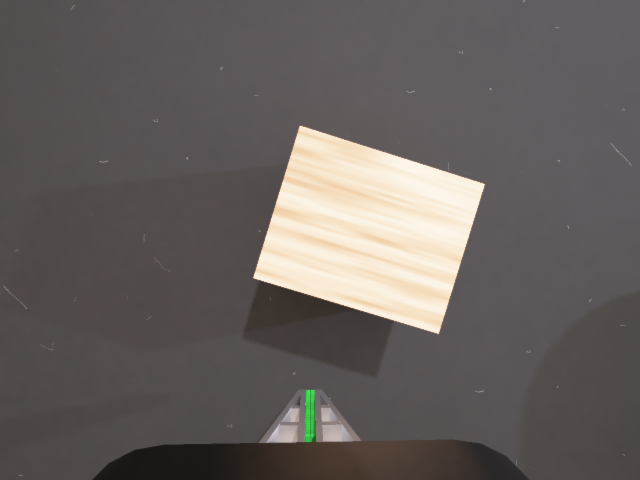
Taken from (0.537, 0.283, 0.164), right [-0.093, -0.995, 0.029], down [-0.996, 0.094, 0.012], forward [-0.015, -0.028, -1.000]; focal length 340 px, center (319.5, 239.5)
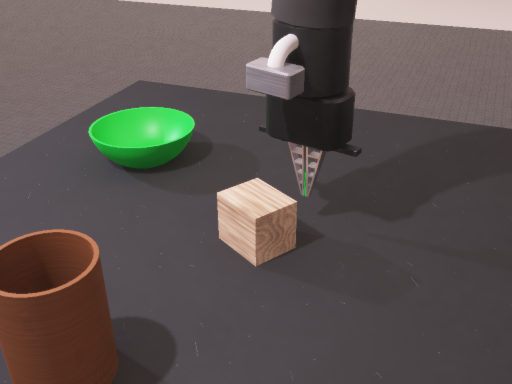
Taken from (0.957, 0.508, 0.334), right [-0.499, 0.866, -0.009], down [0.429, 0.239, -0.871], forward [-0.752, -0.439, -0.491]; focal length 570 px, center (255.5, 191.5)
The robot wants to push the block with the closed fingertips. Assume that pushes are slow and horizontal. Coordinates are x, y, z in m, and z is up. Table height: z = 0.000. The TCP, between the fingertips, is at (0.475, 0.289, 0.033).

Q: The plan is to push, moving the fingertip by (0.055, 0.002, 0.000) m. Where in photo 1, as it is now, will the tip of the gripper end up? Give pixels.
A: (290, 255)

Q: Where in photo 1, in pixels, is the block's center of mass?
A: (358, 231)

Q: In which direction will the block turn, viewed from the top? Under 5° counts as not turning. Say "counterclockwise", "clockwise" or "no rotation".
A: clockwise

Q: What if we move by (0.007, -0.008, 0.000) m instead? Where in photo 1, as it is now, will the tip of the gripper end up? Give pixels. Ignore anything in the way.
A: (330, 376)

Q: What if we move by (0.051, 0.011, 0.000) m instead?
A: (268, 268)
